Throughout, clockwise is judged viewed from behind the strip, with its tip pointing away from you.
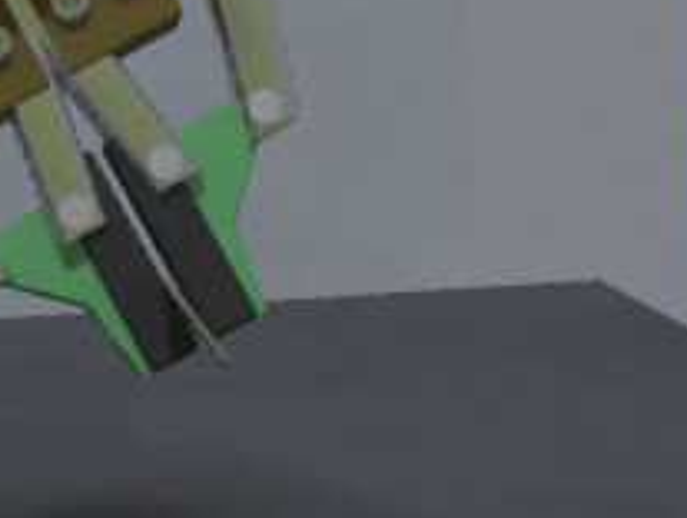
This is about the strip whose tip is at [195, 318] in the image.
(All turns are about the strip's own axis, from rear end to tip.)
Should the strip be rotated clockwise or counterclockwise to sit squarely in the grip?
counterclockwise
